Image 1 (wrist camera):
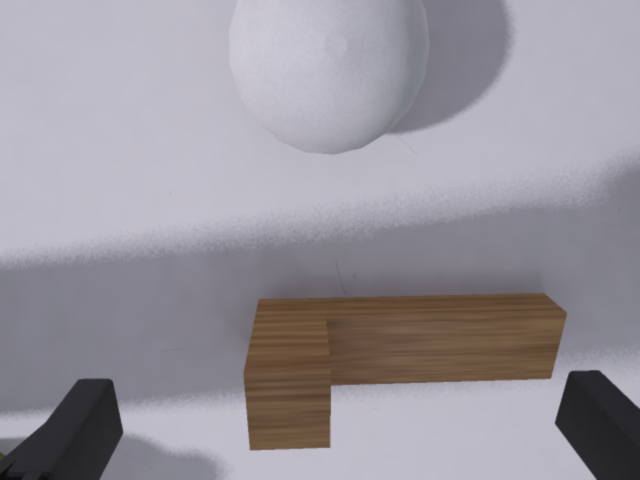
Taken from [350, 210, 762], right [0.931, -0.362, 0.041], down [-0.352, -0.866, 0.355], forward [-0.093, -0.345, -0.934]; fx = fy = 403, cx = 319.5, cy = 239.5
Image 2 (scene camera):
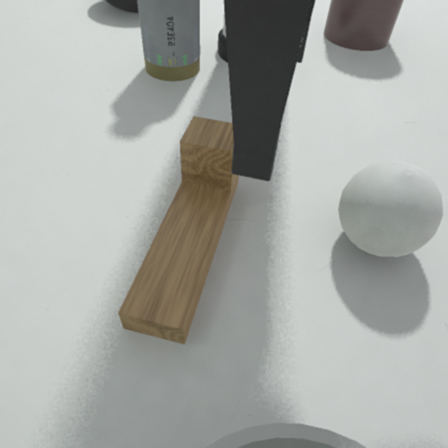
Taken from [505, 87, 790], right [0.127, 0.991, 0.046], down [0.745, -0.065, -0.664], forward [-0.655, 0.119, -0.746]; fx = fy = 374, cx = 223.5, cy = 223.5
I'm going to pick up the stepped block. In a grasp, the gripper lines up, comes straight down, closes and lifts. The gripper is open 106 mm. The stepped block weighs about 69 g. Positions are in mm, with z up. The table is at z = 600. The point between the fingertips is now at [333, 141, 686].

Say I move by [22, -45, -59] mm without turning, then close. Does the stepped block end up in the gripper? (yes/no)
no
